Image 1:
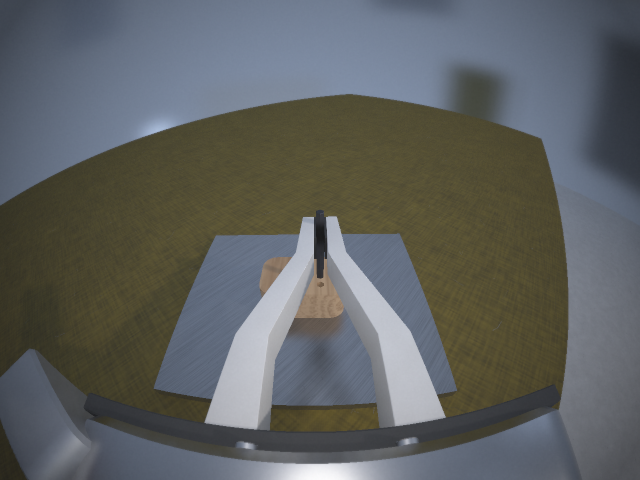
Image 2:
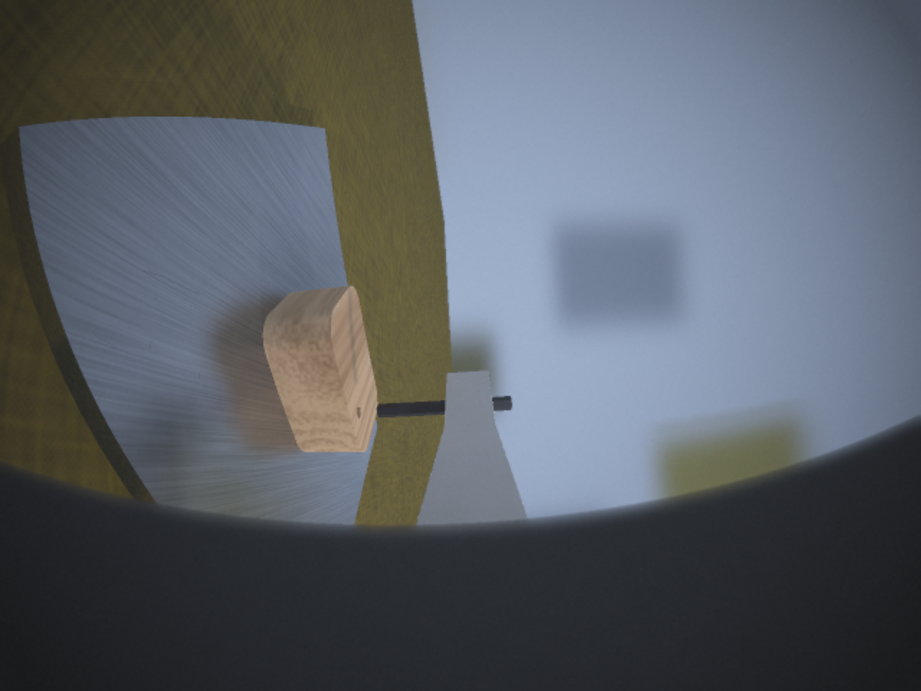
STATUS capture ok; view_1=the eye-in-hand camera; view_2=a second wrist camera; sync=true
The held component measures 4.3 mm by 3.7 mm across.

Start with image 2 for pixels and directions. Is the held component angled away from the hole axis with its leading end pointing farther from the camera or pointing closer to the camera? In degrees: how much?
0°
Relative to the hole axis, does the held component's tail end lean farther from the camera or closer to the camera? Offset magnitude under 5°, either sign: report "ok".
ok
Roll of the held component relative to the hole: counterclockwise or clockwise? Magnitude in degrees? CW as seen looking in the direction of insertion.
Can't tell exactly from this view: somewhere between 8° clockwise and 29° counterclockwise. A closer look or another angle would help.
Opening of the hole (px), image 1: x=320, y=284
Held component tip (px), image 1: x=320, y=276
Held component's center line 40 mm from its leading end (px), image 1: x=320, y=212
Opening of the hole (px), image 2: x=358, y=411
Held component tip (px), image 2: x=377, y=410
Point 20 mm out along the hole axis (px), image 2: x=422, y=408
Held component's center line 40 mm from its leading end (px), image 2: x=509, y=403
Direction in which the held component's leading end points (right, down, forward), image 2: [-1.00, 0.07, 0.02]
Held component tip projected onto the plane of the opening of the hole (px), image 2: x=358, y=411
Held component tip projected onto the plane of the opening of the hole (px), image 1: x=320, y=284
